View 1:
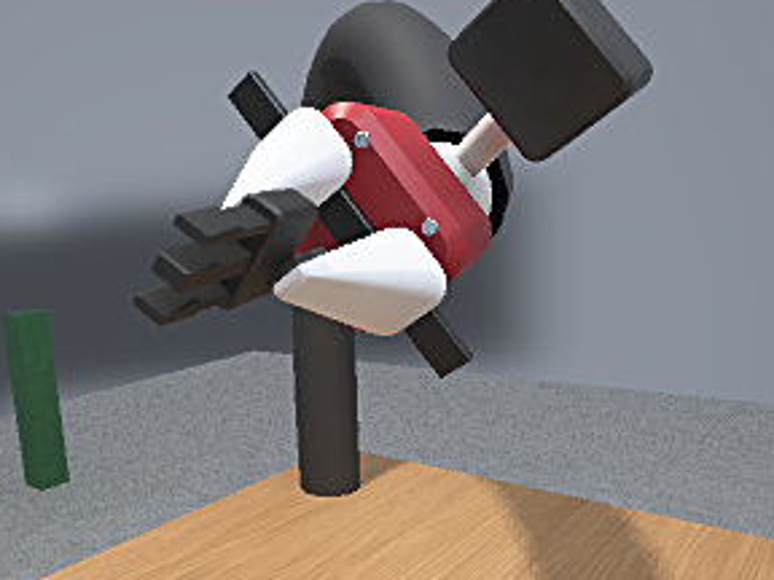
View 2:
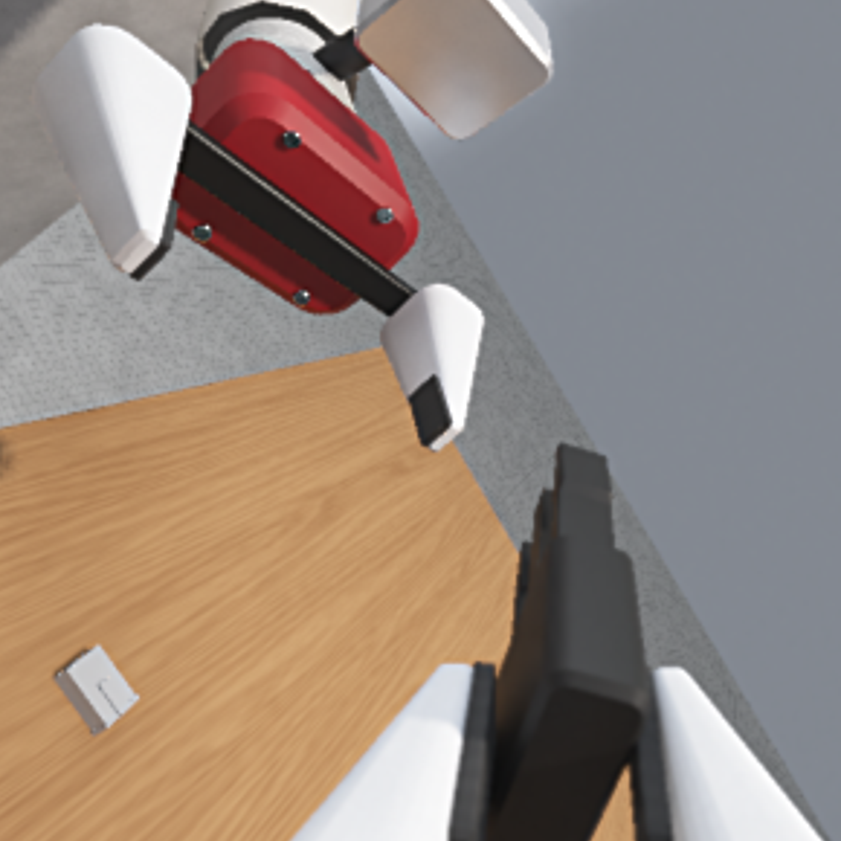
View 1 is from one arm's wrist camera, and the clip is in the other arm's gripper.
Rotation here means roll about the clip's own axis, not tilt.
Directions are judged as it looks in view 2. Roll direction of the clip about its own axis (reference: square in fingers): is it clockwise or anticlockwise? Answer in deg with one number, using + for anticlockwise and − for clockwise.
-18
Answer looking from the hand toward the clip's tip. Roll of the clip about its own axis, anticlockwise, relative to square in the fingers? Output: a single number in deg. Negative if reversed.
-18
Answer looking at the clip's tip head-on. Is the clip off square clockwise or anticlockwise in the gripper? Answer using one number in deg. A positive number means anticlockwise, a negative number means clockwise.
+18
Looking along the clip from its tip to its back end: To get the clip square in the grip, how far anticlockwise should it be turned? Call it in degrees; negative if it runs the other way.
-18
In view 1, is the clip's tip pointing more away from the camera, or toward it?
toward
